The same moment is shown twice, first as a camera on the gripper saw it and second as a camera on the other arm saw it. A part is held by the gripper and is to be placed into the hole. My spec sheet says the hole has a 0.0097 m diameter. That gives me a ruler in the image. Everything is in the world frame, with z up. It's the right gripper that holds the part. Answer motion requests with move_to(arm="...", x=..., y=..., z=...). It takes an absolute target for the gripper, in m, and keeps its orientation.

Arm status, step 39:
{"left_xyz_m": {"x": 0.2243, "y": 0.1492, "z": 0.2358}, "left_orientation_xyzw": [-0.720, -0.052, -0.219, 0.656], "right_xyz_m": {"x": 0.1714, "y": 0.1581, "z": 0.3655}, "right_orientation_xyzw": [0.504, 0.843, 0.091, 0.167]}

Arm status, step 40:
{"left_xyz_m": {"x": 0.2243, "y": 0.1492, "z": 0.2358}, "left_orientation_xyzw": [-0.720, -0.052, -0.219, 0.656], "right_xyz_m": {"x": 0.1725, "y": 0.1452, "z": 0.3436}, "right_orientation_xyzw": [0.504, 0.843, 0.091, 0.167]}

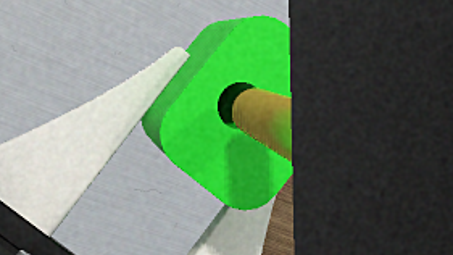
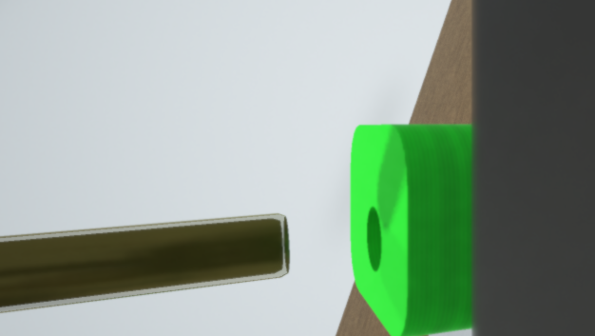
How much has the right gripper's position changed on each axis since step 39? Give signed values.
{"x": 0.0011, "y": -0.0129, "z": -0.0219}
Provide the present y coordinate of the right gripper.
0.1452 m
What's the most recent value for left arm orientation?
[-0.720, -0.052, -0.219, 0.656]
